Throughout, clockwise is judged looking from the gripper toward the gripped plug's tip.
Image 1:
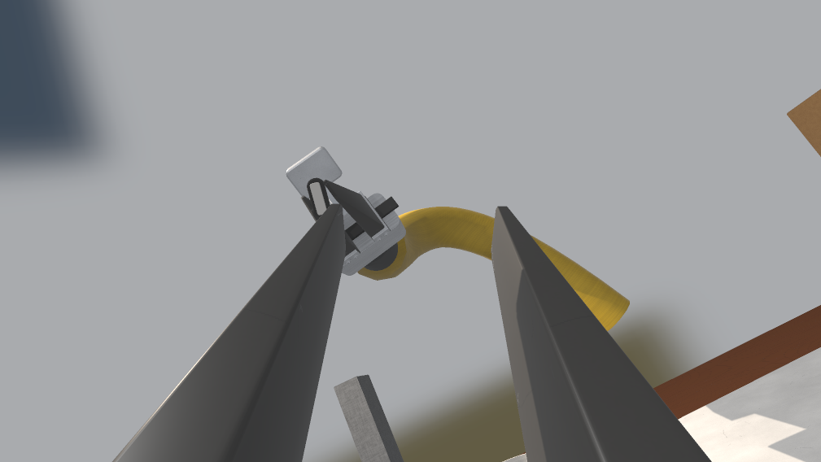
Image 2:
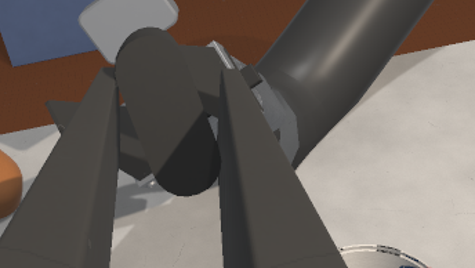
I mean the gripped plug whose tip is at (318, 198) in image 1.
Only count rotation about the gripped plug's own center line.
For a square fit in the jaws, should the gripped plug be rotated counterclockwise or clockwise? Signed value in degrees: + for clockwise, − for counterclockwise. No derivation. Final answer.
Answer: +22.0

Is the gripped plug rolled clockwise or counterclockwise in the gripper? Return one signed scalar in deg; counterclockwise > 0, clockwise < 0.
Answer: +22.0

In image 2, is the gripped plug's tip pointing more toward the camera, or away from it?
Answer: Away

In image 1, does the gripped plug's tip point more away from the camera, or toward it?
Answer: Toward
